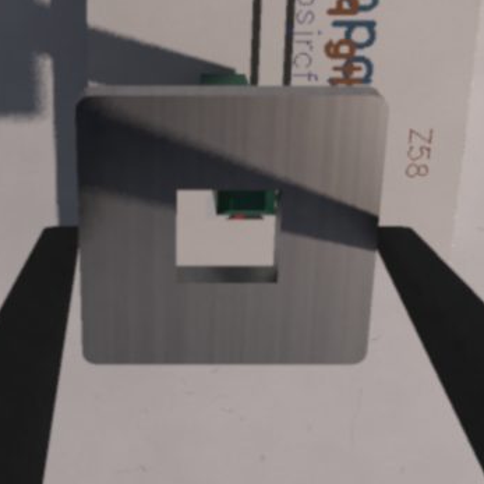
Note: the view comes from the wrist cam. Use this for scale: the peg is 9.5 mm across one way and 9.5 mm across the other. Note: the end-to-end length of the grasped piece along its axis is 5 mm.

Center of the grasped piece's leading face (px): [225, 221]
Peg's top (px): [248, 194]
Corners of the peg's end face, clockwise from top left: [230, 177], [266, 177], [265, 210], [229, 210]
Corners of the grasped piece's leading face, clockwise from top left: [77, 85], [381, 85], [358, 345], [84, 345]
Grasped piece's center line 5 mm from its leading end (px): [228, 237]
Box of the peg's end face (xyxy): [229, 177, 266, 210]
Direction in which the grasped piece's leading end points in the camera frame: [0.00, -0.29, 0.96]
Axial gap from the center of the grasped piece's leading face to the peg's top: 2 mm

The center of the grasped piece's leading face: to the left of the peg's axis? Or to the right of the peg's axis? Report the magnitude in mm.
Left, 4 mm

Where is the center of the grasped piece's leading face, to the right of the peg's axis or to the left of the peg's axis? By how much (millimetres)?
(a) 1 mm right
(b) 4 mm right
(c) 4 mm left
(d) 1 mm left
c

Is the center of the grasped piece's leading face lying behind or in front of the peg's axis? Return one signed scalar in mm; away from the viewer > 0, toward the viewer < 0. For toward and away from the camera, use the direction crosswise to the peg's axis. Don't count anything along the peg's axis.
3

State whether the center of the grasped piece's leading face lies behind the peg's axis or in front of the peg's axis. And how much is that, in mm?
Behind, 3 mm
